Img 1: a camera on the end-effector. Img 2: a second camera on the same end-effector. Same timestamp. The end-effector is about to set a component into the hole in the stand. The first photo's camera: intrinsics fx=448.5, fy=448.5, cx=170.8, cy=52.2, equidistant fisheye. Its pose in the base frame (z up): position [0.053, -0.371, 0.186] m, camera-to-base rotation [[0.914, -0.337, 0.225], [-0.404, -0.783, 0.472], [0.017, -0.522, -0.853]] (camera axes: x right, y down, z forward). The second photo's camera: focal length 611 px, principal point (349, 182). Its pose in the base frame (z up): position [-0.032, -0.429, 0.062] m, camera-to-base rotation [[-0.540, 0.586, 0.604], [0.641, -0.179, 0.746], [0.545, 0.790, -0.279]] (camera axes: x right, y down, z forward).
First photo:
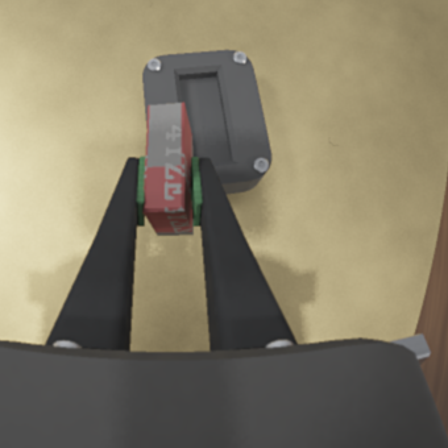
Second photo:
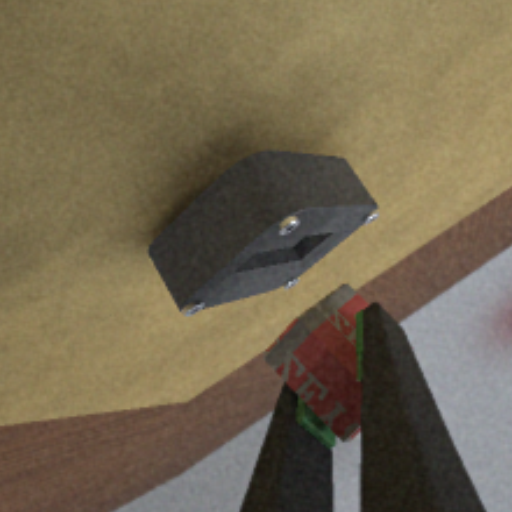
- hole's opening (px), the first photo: (205, 114)
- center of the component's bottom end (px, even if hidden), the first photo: (176, 186)
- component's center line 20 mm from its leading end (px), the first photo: (166, 158)
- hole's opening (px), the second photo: (288, 256)
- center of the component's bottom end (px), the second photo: (307, 314)
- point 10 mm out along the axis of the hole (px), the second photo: (306, 284)
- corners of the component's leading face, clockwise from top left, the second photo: (295, 318), (342, 283), (317, 310), (264, 352)
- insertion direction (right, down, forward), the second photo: [-0.55, -0.79, 0.28]
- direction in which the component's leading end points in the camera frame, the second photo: [-0.72, -0.68, 0.17]
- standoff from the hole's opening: 23 mm
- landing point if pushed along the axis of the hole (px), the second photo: (256, 230)
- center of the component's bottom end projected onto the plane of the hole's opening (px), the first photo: (174, 200)
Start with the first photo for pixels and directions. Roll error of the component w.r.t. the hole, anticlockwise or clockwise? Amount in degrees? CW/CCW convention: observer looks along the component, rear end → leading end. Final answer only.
clockwise, 6.2 degrees
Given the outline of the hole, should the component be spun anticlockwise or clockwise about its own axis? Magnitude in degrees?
anticlockwise, 6.2 degrees
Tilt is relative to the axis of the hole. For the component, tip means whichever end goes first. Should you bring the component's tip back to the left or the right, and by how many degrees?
The left, 11.3°
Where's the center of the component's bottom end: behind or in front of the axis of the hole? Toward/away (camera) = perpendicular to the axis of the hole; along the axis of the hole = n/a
in front
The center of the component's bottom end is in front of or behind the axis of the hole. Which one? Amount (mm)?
in front, 38 mm
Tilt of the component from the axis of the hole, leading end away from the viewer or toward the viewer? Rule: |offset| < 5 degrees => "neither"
toward
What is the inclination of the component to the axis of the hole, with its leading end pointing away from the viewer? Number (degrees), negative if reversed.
-7.3
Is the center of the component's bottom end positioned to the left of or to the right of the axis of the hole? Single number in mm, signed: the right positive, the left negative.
-6
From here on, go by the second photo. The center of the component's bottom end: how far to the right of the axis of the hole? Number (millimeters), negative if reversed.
-4
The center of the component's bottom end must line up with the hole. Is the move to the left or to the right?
right
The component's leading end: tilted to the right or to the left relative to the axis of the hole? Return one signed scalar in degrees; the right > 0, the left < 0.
-12.7
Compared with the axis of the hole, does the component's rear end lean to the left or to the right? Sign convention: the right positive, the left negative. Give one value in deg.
12.7
